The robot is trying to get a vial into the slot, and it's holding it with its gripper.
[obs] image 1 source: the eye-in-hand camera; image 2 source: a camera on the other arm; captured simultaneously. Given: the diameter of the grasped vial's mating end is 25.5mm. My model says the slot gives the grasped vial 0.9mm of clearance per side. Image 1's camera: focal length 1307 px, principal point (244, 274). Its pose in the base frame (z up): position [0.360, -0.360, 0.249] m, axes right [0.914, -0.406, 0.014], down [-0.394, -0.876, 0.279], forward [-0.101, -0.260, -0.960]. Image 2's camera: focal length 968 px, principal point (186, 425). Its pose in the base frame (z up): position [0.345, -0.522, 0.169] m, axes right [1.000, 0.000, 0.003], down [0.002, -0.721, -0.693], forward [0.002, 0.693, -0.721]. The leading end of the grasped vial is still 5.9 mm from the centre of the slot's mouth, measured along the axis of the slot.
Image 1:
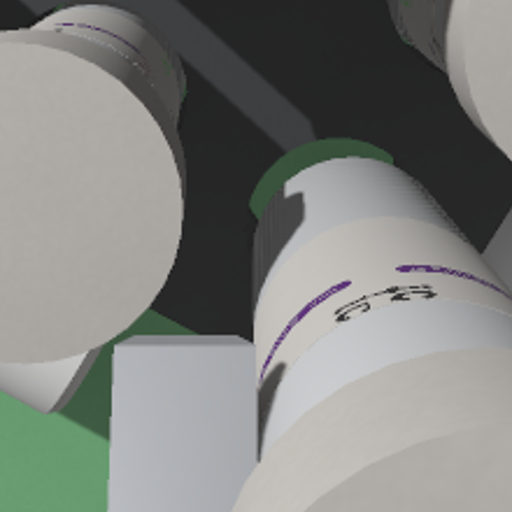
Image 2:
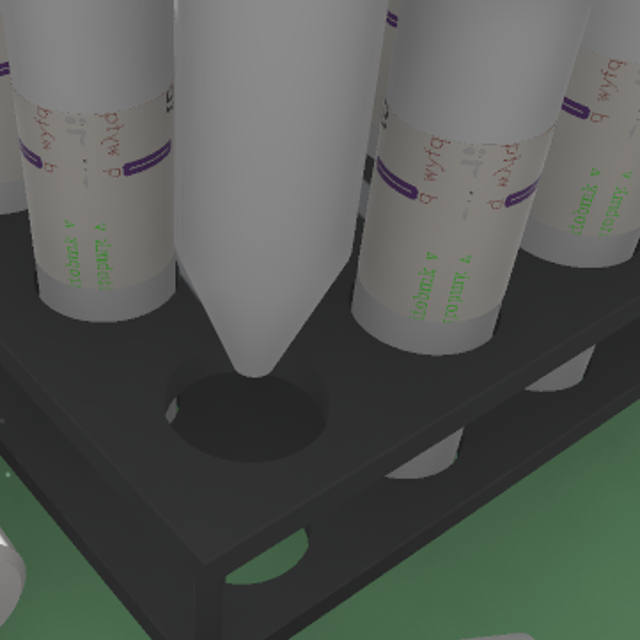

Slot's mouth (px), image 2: (246, 399)
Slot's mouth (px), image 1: (335, 227)
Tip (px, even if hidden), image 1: (339, 222)
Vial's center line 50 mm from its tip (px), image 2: (276, 50)
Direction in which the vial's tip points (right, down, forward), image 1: [0.00, -0.22, 0.98]
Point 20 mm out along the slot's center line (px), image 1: (347, 263)
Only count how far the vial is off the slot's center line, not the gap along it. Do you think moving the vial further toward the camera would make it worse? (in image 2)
No
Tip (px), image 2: (253, 364)
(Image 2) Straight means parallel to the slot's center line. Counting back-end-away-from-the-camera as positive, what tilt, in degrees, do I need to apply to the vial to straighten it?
-4 degrees
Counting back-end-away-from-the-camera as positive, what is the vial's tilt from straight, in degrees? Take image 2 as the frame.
4 degrees
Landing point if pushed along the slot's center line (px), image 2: (251, 391)
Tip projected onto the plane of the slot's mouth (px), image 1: (335, 213)
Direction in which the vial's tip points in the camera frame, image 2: [-0.01, 0.74, 0.68]
